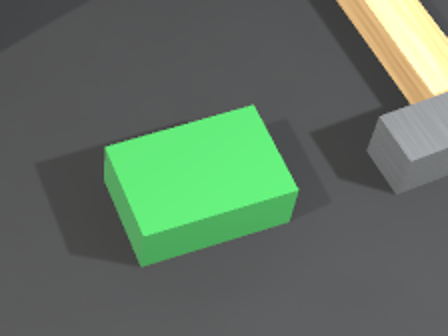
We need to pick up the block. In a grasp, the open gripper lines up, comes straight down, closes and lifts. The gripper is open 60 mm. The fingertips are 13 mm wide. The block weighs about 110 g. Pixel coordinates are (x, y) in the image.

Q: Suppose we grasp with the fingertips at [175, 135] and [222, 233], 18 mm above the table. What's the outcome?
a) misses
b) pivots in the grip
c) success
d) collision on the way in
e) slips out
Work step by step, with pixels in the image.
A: Way in: clear.
The fingers overlap it by 11 mm from their tips.
Width at the pads: 52 mm
Once gripped, the pads press on it head-on.
Weight: about 110 g
Center of mass: [198, 184], 1 mm horizontally from the middle of where it's gripped
The pads can hold that.
Answer: c
